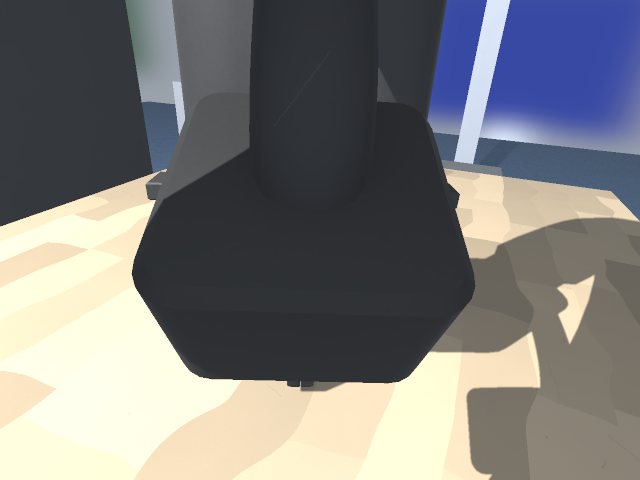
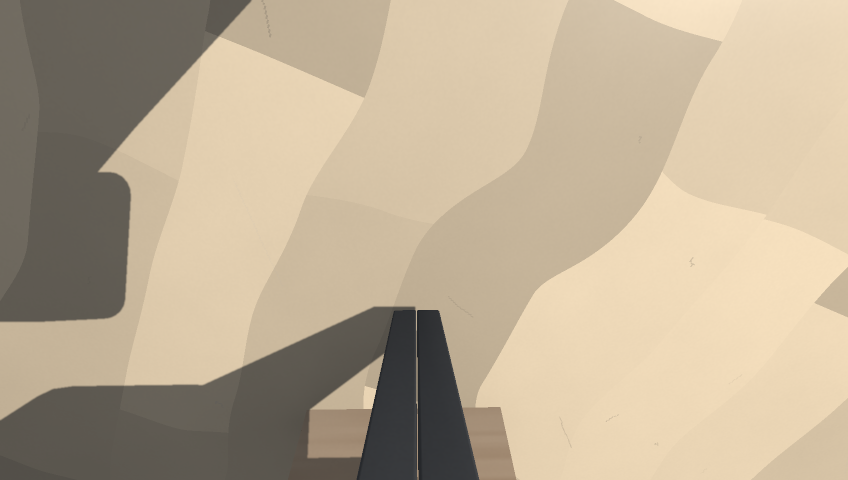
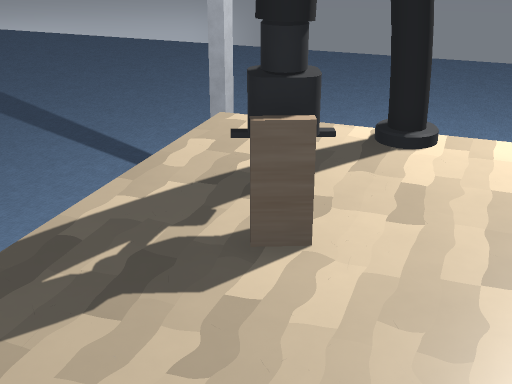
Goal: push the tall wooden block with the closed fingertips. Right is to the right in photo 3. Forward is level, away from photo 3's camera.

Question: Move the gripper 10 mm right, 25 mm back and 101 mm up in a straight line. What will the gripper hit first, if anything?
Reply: Nothing
